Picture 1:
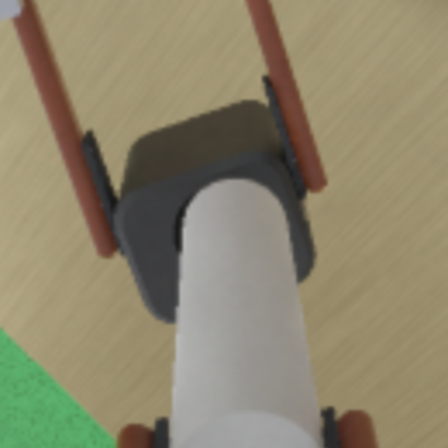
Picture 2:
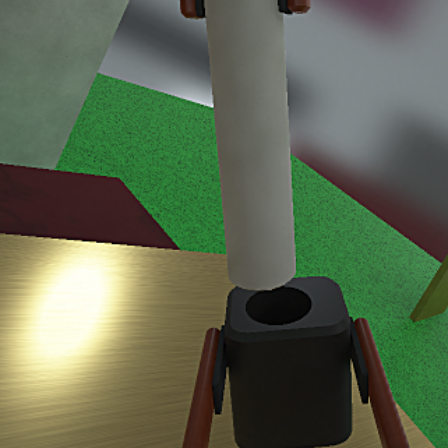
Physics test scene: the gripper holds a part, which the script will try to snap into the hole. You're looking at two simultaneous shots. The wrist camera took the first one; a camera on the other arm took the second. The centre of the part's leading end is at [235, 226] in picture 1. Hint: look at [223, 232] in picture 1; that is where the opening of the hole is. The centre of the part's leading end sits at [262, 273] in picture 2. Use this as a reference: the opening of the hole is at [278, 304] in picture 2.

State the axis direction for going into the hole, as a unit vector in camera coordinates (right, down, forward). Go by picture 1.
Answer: [-0.04, -0.17, 0.98]
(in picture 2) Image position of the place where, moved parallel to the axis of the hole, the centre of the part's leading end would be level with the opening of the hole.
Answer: [265, 317]
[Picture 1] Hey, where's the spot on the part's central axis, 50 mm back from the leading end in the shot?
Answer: [240, 334]
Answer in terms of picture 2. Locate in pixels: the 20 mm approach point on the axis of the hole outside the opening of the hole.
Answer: [275, 252]
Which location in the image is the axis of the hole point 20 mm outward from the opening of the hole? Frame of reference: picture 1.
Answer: [224, 268]
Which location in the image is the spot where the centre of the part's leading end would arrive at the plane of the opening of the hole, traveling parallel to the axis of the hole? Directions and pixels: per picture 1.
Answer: [233, 200]
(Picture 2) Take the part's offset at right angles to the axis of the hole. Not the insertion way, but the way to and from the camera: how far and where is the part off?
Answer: 6.6 mm too close to the camera
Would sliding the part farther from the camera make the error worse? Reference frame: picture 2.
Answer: No
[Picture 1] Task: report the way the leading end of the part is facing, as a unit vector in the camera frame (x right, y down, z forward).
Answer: [-0.04, -0.17, 0.98]
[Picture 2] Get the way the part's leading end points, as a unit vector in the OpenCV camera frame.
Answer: [0.05, 0.97, 0.23]
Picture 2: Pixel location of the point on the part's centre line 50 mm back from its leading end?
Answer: [252, 125]
